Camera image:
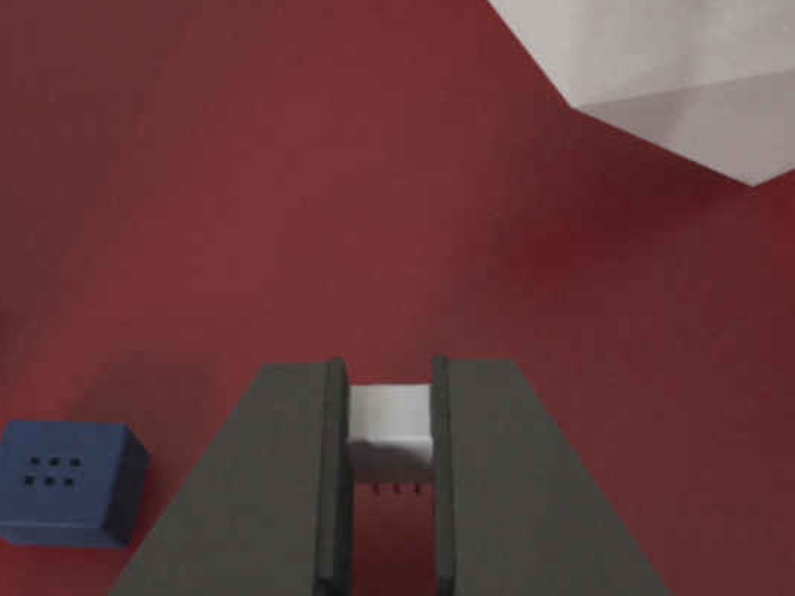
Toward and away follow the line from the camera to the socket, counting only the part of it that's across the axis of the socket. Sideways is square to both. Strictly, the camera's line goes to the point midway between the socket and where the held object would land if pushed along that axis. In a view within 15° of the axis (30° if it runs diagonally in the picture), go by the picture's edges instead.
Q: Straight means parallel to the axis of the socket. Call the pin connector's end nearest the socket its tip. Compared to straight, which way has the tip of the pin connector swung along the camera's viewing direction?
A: Toward the camera

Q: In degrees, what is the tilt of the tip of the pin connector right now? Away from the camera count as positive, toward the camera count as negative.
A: -2°

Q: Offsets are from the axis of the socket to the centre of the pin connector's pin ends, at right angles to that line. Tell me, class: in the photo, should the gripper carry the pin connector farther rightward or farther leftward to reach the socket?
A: It should carry it farther leftward.

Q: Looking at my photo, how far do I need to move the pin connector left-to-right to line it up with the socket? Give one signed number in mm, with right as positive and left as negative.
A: -34.9 mm

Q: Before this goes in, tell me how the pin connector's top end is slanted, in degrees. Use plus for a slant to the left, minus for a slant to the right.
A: +2°

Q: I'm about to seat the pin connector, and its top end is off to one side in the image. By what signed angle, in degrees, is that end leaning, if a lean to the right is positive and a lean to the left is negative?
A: -2°

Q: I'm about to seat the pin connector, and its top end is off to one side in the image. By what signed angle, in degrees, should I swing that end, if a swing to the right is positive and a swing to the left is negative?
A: 2°

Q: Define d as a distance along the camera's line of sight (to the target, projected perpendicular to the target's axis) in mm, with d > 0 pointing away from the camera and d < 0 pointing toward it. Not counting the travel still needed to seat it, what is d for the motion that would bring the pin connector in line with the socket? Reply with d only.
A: 26.2

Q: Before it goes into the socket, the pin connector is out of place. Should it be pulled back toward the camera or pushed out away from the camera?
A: Pushed out

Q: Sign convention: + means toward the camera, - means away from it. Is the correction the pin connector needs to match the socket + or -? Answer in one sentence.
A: The correction is -.
